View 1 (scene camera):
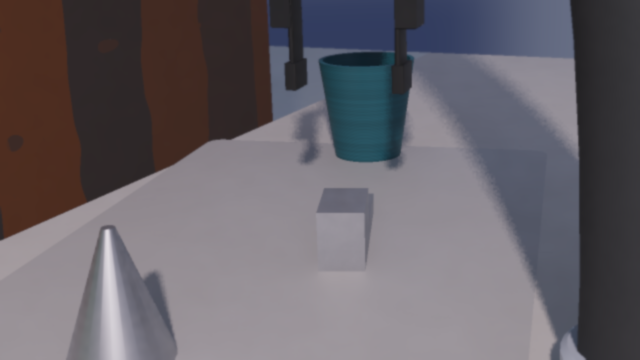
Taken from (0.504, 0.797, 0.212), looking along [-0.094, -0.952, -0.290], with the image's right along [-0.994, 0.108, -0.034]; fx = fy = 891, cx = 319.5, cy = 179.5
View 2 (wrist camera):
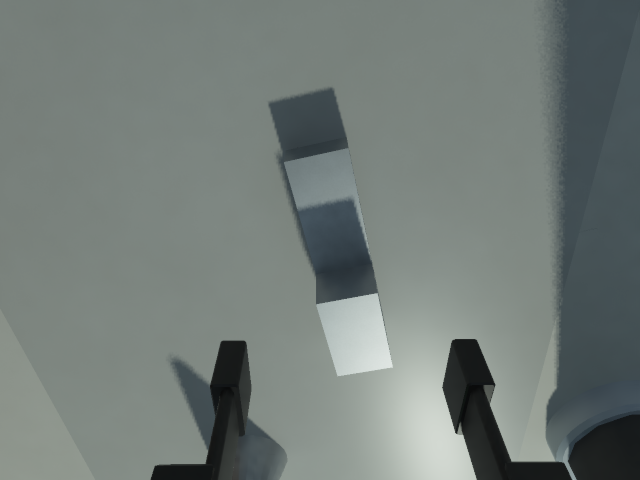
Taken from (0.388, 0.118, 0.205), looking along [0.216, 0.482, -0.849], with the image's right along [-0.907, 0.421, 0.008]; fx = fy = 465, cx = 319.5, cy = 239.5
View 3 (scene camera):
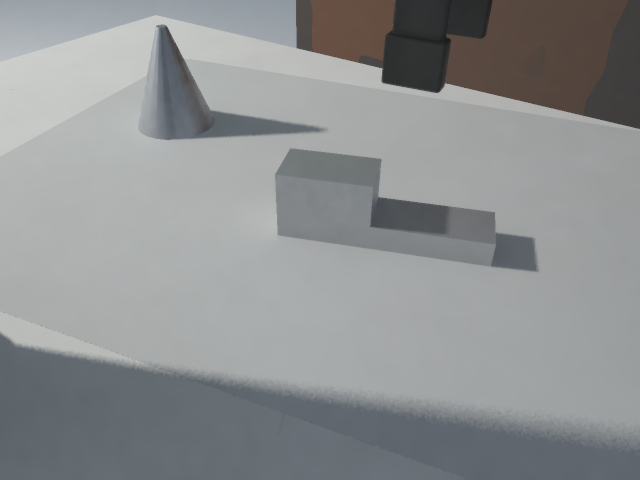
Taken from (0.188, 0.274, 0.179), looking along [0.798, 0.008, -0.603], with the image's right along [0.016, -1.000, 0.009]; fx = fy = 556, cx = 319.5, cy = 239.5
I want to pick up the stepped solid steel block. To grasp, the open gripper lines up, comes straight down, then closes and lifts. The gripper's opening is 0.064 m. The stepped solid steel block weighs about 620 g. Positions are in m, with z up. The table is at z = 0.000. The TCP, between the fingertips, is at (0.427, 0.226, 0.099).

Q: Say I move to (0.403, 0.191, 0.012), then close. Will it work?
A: No.

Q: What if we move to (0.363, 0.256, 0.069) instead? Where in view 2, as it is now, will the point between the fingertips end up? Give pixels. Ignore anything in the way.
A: (527, 305)

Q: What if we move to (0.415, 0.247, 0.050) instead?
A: (386, 301)
